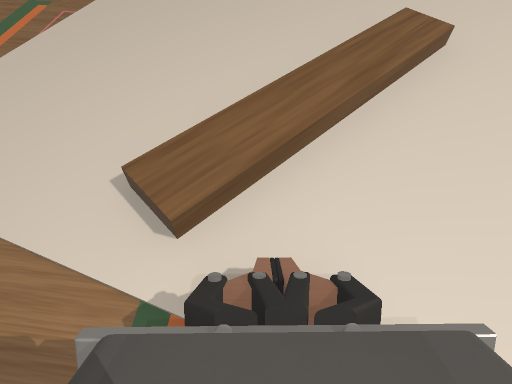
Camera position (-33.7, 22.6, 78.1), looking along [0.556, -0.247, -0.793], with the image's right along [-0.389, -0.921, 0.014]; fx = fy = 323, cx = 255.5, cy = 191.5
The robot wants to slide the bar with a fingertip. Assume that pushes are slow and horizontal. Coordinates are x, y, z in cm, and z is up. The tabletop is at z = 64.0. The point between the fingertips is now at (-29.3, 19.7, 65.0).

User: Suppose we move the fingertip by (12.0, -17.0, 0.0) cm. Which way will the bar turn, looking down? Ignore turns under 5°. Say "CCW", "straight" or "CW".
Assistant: straight
